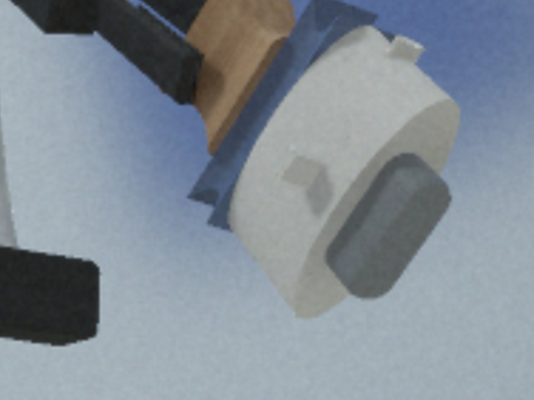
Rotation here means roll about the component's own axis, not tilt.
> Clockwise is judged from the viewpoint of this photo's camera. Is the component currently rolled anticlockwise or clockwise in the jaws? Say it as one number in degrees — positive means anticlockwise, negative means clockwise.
-16
